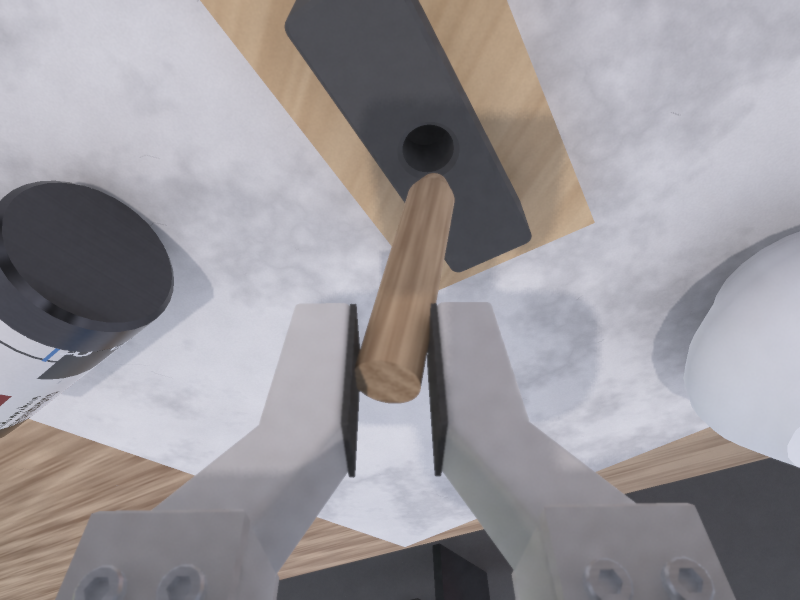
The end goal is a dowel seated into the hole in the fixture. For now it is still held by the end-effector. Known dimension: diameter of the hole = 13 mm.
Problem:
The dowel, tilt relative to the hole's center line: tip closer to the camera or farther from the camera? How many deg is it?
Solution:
farther, 2 degrees

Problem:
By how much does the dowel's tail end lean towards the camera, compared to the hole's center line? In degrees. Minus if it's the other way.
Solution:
+2

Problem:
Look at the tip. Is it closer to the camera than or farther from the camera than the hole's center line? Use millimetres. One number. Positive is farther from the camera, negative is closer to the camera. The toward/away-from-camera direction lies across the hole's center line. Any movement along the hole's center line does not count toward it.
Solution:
+5.1

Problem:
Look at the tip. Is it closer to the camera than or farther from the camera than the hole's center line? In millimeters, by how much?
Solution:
farther, 5.1 mm

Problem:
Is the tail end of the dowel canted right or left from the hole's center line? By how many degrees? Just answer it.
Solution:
left, 11 degrees

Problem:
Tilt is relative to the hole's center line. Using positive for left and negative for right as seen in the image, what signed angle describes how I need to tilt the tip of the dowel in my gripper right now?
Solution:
11°

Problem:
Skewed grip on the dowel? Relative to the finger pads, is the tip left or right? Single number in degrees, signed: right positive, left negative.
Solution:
+11

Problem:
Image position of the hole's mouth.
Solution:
(428, 151)

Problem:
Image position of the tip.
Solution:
(434, 184)

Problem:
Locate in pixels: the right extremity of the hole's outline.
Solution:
(454, 148)

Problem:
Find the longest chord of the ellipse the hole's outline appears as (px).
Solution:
52 px

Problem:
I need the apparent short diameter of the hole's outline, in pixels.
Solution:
47 px

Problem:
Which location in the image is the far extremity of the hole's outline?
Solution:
(431, 174)

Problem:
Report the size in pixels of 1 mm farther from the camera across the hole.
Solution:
3.7

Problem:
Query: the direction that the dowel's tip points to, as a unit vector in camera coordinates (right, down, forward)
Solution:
[0.18, -0.69, 0.71]

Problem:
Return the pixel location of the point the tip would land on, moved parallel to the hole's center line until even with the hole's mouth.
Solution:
(432, 169)
